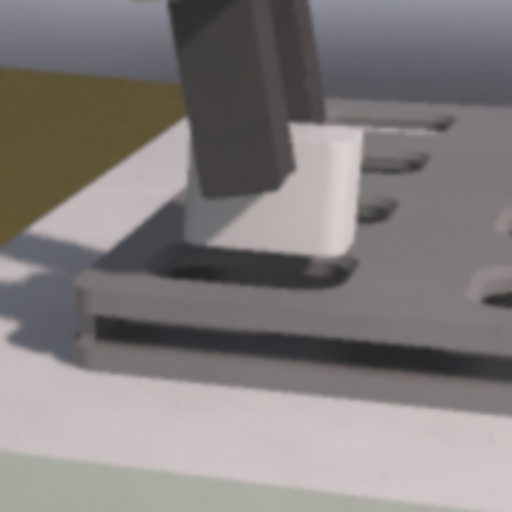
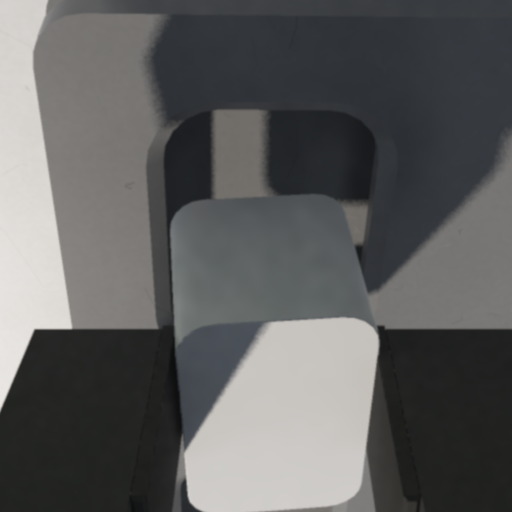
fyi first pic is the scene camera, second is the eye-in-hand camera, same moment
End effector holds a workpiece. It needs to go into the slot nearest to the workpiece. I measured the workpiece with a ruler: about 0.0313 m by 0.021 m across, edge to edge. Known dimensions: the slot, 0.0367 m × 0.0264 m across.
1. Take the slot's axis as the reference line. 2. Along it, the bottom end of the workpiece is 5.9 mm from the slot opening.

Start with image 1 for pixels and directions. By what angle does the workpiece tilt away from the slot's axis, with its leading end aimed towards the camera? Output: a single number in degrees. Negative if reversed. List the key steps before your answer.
If it were straight, the workpiece would be seen about 75° from end-on
It's seen about 78° from end-on
Its back end leans 78 - 75 = 3° farther from the camera, so its leading end points closer to the camera
Answer: 3
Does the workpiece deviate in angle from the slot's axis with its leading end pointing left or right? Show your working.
Leading end at (269, 239)
10 mm back along its center line: (272, 189)
If it were straight, that would be at (271, 190)
The difference has a component of 1.5 px right
At about 5.18 px/mm, that's 1.5 / 5.18 = 0.3 mm
Its back end leans asin(0.3 / 10) = 2° that way, so its leading end points left
Answer: left
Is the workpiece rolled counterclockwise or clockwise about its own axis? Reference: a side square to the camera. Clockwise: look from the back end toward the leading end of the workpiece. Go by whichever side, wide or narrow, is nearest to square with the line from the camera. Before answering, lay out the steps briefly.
Across its leading end, its midline runs from (191, 232) to (349, 246)
Square to the camera, that would run from (189, 235) to (349, 244)
So it's rolled about 10° clockwise
Answer: clockwise
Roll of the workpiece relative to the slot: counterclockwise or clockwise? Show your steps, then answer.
Across its leading end, its midline runs from (191, 232) to (349, 246)
Matched to the slot, that would run from (192, 232) to (348, 247)
So it's rolled about 2° counterclockwise
Answer: counterclockwise
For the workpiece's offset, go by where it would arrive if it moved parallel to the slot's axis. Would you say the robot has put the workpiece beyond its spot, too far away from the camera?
No
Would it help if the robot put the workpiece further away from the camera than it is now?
Yes
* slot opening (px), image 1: (251, 264)
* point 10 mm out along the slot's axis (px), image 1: (252, 216)
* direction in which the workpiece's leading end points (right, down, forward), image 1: [-0.02, 0.95, 0.30]
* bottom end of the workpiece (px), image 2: (258, 299)
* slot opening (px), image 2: (269, 248)
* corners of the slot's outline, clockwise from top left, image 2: (160, 118), (387, 118), (356, 351), (172, 354)
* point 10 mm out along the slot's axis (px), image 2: (274, 296)
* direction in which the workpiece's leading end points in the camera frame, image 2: [-0.10, -0.71, 0.70]
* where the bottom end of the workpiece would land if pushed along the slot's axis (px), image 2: (256, 271)
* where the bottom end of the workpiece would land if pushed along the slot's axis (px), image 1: (268, 268)
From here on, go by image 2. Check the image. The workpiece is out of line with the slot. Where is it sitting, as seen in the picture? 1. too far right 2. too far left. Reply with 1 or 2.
2
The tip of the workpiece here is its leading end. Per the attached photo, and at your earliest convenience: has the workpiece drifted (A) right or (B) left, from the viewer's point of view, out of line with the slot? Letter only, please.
B
